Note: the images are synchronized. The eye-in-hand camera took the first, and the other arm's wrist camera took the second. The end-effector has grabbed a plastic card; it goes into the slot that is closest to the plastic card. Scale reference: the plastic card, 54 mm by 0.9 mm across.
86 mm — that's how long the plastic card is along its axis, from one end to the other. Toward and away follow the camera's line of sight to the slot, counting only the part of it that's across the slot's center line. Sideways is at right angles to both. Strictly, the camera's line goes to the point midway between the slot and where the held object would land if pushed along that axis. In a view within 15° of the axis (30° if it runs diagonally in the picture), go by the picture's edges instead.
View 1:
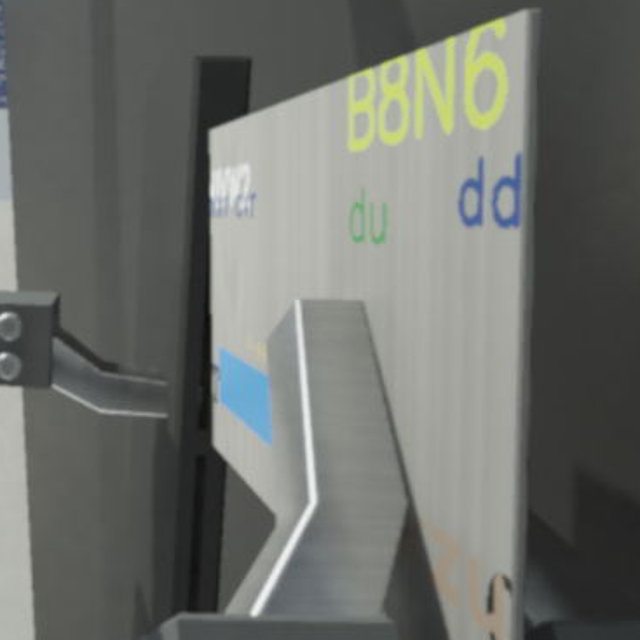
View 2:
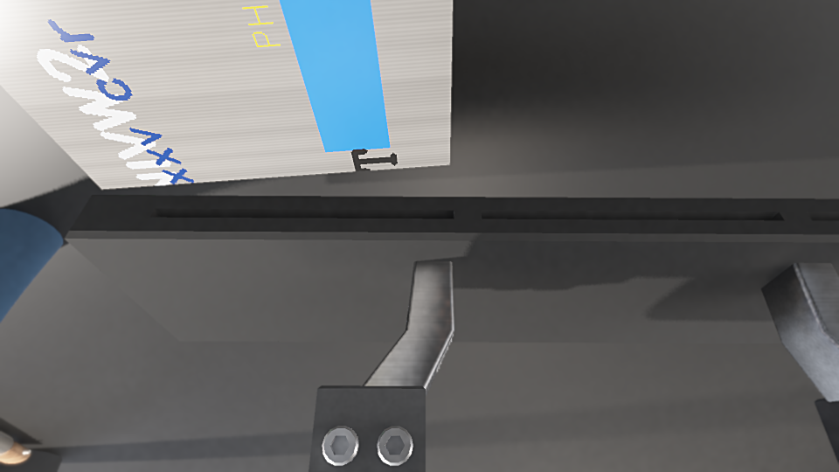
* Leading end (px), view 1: (214, 290)
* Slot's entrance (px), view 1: (211, 286)
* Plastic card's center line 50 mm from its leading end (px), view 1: (326, 333)
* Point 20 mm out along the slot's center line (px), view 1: (243, 304)
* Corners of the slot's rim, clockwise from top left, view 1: (213, 137), (225, 137), (208, 428), (197, 428)
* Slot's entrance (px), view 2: (303, 213)
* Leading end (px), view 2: (276, 175)
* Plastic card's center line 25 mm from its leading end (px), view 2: (201, 12)
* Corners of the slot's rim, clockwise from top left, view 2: (155, 208), (452, 210), (452, 218), (151, 217)
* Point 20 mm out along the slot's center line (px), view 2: (273, 125)
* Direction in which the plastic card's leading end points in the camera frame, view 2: [0.05, 0.58, 0.81]
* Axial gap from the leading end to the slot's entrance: 12.4 mm
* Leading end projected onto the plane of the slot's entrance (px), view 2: (294, 225)
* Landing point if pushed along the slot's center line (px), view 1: (196, 280)
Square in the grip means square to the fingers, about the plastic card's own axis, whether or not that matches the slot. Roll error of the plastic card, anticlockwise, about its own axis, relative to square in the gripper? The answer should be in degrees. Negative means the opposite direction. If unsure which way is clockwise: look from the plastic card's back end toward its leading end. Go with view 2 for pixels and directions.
3
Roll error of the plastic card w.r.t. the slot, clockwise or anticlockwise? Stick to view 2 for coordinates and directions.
Anticlockwise
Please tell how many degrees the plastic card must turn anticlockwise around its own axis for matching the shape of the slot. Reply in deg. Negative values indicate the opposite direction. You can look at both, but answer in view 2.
-3
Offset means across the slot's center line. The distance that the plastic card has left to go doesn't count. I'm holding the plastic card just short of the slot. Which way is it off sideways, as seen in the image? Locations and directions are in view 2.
Left.
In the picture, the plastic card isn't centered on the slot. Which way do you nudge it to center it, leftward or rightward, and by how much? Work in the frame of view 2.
Rightward, 2.1 mm
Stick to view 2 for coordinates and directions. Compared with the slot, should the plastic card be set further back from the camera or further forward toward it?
Further back
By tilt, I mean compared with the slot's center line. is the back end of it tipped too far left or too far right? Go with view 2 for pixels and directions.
left
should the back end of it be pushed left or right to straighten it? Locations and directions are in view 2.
right
